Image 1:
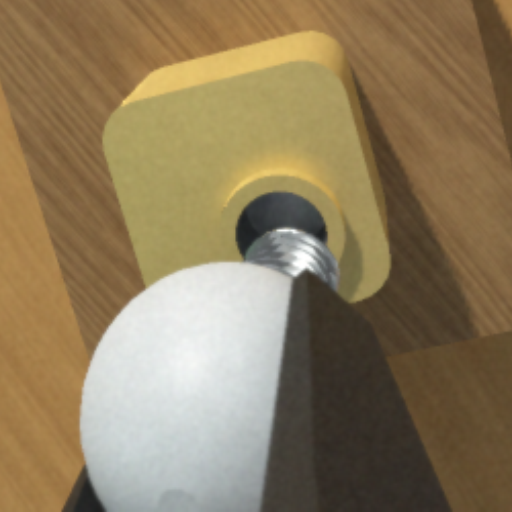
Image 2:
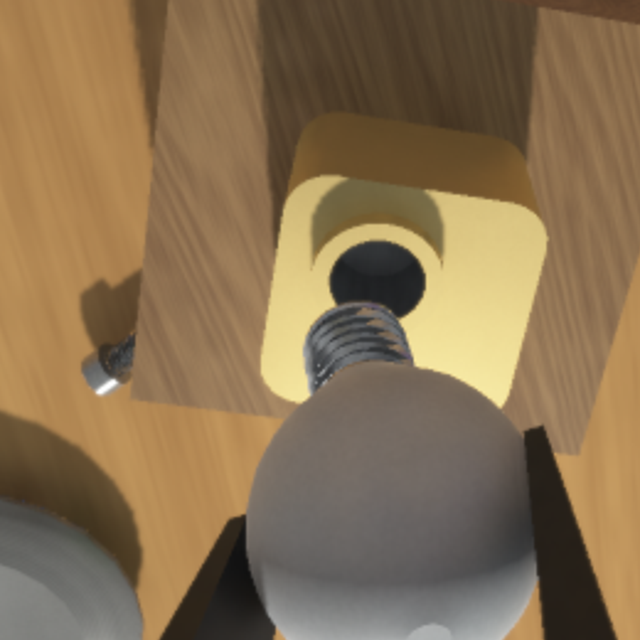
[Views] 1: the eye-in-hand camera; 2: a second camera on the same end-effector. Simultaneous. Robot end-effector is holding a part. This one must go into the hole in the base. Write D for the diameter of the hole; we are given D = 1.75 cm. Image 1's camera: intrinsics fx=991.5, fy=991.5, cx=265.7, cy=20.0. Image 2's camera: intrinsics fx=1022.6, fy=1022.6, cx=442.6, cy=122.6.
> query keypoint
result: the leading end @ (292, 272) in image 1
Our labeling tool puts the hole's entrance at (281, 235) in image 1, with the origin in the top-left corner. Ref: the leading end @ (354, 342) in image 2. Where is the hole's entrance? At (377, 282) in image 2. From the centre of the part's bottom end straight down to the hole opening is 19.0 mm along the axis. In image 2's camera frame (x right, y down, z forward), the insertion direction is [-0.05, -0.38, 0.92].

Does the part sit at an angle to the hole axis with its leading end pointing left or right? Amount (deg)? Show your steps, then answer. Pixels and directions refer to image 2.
Leading end at (354, 342)
50 mm back along its center line: (413, 586)
If it were straight, that would be at (339, 589)
The difference has a component of 74.4 px right
At about 8.53 px/mm, that's 74.4 / 8.53 = 8.7 mm
Its back end leans asin(8.7 / 50) = 10° that way, so its leading end points left
=> 10° left
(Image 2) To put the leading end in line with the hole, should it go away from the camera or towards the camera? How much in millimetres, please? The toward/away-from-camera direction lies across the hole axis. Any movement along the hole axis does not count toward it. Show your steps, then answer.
Image 2: leading end at (354, 342), hole at (377, 282)
Image 1: leading end at (292, 272), hole at (281, 235)
Let g be the gap along the axis, d the offset away from image 2's camera, and s the offset to the right in image 2
s ≈ -3.6 mm
In image 2 it looks 9.6 mm out along the axis: 0.52 g + 0.86 d + 0.02 s = 9.6
In image 1 it looks 5.5 mm out along the axis: 0.38 g - 0.78 d + 0.5 s = 5.5
Solving: g = 18.9 mm, d = -0.2 mm
=> 0.2 mm away
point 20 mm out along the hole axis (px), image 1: (272, 280)
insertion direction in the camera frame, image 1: [0.09, -0.17, 0.98]
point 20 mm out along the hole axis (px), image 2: (376, 347)
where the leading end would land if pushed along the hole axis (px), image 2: (357, 281)
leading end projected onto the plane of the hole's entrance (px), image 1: (299, 229)
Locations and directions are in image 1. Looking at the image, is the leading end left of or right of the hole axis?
right
